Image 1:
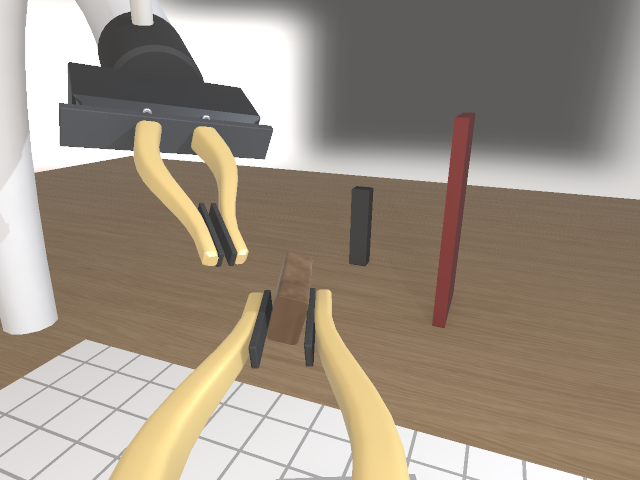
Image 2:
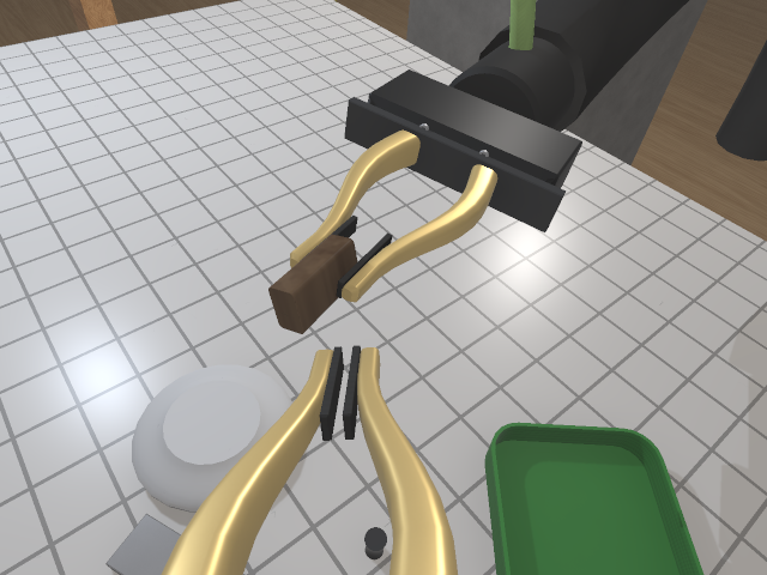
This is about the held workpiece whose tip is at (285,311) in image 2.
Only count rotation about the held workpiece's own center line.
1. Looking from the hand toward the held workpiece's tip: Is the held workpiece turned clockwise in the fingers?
yes
